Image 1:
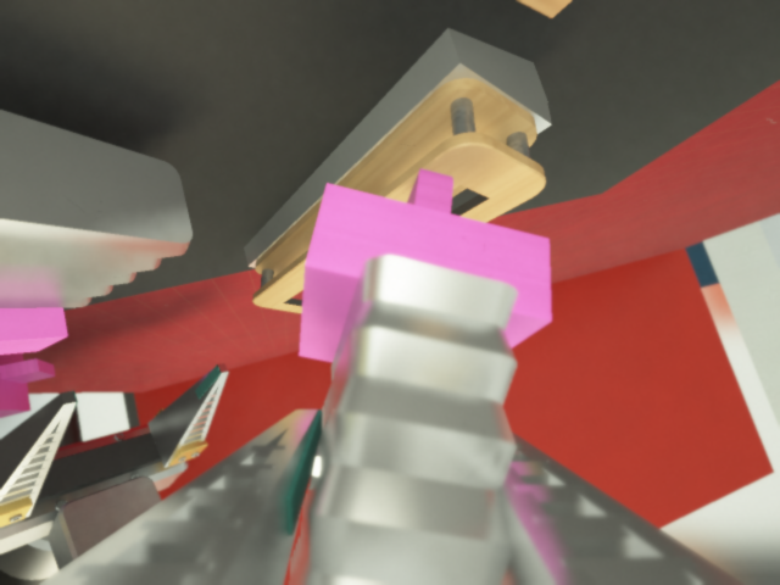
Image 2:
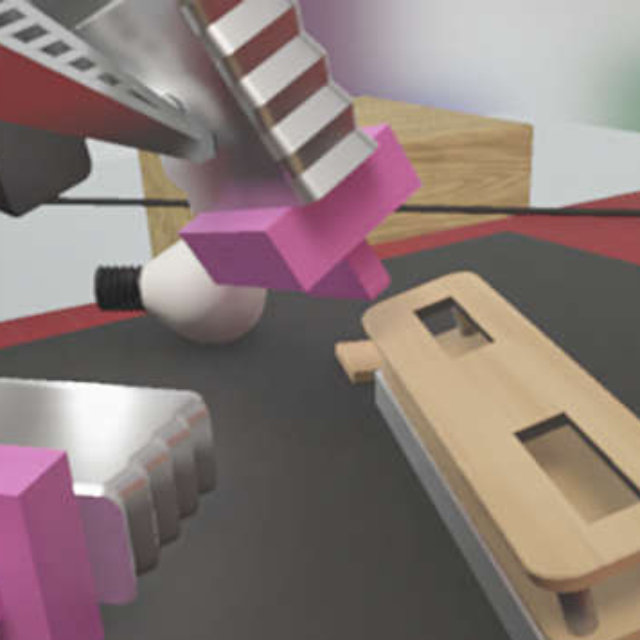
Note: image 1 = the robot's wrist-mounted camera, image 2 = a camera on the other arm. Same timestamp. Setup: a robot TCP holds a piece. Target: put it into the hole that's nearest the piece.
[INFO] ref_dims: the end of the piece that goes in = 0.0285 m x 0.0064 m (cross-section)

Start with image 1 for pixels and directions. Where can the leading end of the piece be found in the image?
[416, 215]
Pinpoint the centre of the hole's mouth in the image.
[430, 220]
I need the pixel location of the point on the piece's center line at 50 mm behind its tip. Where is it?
[380, 471]
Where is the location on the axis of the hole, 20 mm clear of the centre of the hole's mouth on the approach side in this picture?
[435, 290]
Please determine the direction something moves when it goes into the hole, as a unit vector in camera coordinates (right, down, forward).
[-0.03, -0.94, 0.34]
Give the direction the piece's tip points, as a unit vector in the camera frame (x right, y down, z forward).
[0.14, -0.88, 0.45]
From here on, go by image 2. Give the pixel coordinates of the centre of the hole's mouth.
[451, 325]
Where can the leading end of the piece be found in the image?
[347, 289]
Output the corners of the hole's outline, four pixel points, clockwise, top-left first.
[411, 311], [451, 295], [496, 341], [451, 359]
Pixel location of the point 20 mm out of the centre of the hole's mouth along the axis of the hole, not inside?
[424, 240]
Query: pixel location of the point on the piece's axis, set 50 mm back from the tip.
[215, 85]
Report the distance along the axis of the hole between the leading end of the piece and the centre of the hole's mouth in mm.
11.2 mm
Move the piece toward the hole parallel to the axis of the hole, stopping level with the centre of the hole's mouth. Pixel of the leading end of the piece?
[363, 333]
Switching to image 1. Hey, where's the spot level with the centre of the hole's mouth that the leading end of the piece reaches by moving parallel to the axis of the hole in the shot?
[414, 170]
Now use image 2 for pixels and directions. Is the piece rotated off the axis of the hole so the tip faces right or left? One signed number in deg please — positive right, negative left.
+12
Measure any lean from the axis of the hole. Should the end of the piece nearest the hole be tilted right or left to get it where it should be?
left
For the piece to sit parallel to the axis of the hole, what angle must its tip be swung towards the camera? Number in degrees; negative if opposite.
+2
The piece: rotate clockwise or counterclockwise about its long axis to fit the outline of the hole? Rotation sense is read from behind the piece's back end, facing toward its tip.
Clockwise
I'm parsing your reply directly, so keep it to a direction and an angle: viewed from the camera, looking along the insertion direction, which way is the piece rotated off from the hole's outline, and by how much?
counterclockwise 25°
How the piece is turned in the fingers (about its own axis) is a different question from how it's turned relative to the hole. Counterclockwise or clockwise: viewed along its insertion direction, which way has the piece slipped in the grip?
It has slipped clockwise in the grip.
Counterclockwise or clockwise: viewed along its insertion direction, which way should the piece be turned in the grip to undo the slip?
It should be turned counterclockwise in the grip.
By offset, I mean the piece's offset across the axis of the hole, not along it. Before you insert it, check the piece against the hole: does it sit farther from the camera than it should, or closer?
Farther
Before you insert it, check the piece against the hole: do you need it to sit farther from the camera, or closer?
Closer
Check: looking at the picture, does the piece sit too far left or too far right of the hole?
Too far left
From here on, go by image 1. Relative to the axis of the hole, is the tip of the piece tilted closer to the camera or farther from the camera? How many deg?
Farther, 8°
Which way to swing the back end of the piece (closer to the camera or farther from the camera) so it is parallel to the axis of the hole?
Farther
